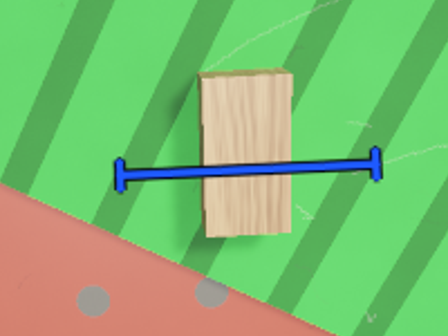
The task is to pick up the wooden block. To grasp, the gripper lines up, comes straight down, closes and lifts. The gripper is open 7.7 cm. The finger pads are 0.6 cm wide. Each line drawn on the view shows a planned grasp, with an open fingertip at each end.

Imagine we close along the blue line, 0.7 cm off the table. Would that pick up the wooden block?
Yes
